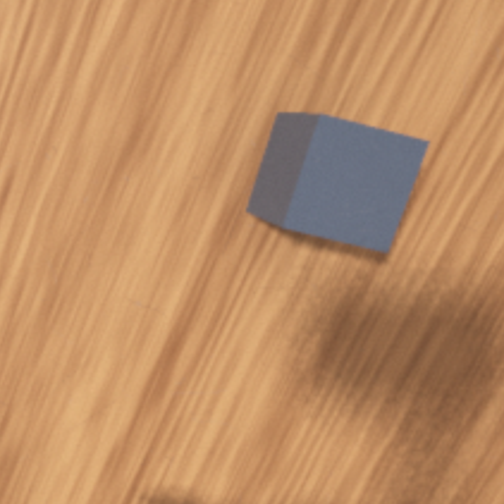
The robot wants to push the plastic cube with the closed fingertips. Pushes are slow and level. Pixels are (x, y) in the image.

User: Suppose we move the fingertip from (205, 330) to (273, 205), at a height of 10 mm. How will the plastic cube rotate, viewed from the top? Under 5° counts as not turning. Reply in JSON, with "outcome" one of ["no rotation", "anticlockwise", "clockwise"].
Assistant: {"outcome": "clockwise"}
